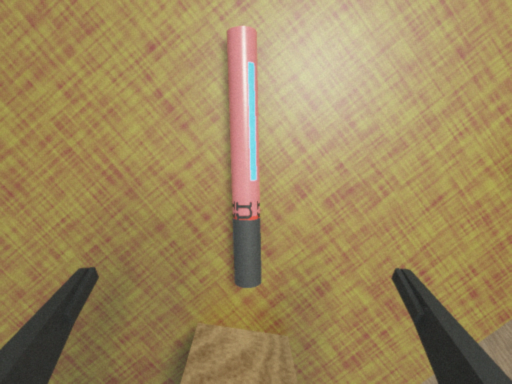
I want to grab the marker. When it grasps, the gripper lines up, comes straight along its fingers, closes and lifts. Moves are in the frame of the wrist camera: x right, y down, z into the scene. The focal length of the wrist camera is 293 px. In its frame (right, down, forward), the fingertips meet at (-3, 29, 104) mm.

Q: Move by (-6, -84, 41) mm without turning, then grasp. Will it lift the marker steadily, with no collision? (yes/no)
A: no

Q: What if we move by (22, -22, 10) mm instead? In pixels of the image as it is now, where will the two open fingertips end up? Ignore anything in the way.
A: (168, 208) and (435, 211)
